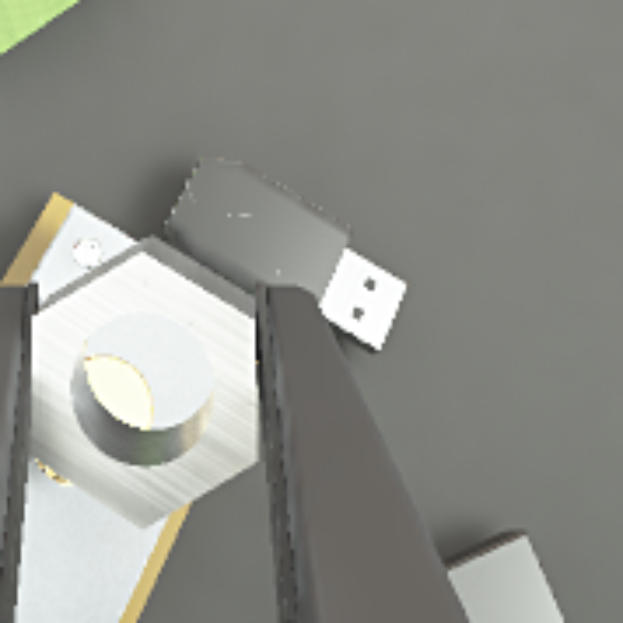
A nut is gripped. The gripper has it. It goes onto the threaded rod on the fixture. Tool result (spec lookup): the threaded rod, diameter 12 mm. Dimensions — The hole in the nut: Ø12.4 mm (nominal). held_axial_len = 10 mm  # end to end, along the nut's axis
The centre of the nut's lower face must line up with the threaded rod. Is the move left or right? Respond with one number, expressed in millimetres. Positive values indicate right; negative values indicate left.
-0.5
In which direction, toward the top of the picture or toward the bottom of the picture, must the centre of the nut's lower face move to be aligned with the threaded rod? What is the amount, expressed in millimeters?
0.9 mm down
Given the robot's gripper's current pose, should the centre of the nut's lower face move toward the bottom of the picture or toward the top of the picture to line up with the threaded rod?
down
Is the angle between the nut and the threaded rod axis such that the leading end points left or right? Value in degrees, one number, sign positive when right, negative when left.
13
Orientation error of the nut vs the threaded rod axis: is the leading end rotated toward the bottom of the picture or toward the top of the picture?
up
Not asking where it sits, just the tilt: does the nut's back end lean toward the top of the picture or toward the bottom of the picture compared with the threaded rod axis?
down
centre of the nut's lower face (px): (151, 358)
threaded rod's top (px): (104, 408)
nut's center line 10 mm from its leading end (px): (142, 388)
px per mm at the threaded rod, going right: 8.7
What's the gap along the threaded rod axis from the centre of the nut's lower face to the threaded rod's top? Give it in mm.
Can't tell exactly when looking along the axis: about 20 to 37 mm. A side view would settle it.
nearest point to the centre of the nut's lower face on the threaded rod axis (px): (146, 368)
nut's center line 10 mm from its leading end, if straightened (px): (169, 341)
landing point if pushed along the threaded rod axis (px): (108, 399)
